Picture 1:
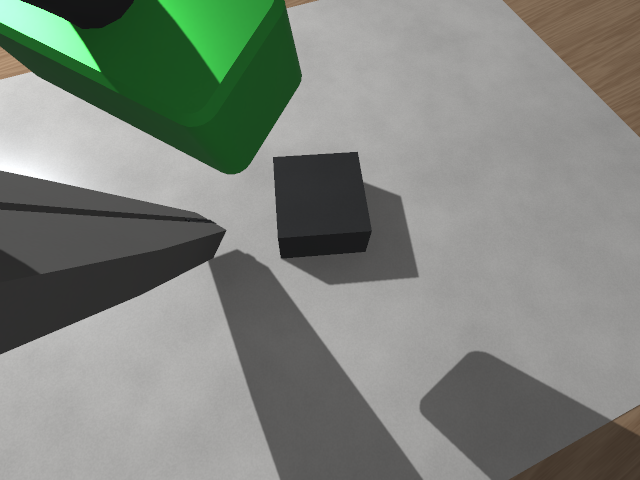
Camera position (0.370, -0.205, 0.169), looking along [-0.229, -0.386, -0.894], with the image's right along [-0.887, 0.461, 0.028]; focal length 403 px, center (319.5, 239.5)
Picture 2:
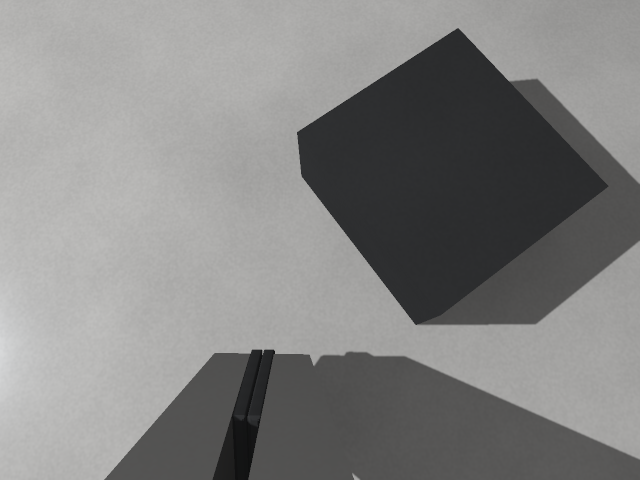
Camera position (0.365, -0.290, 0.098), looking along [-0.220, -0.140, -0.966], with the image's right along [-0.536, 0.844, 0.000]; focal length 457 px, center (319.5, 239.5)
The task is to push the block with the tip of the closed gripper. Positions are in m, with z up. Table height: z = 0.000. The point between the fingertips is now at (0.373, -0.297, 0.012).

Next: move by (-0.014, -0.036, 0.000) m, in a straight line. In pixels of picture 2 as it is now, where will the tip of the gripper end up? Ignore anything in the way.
(154, 219)

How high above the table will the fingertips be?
0.012 m

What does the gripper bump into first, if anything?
Nothing
